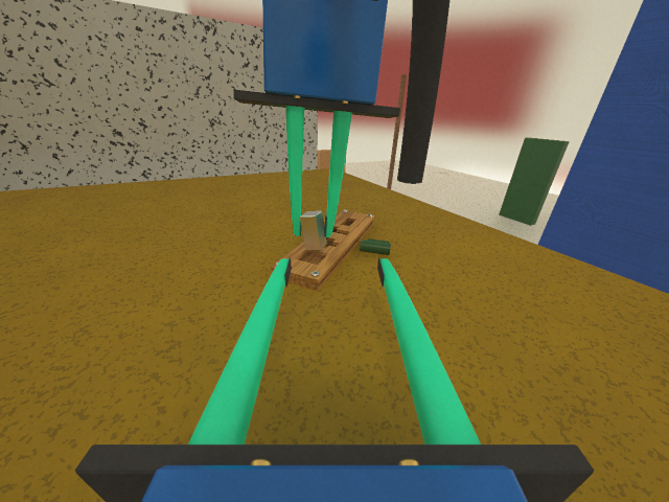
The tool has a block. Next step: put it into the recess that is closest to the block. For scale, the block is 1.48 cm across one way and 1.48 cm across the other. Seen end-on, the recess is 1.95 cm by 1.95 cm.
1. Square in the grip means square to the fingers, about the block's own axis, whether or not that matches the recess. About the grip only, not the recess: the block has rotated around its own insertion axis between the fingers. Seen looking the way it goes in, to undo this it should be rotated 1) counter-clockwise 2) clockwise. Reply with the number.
1

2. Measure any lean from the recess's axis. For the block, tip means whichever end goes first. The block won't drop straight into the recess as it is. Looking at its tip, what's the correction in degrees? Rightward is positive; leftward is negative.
-9°

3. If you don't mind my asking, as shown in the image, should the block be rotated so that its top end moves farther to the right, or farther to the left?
Its top end should move 9° farther to the right.

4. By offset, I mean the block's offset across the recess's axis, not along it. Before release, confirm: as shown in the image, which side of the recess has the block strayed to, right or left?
Right

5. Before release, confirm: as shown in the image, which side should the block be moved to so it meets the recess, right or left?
Left

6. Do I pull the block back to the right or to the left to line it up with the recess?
left

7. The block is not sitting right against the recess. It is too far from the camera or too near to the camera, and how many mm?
Too far from the camera, by 8.7 mm.

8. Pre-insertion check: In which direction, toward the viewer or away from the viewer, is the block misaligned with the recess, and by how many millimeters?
Away from the viewer, 8.7 mm

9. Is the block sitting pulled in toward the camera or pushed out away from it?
Pushed out away from the camera, 8.7 mm.
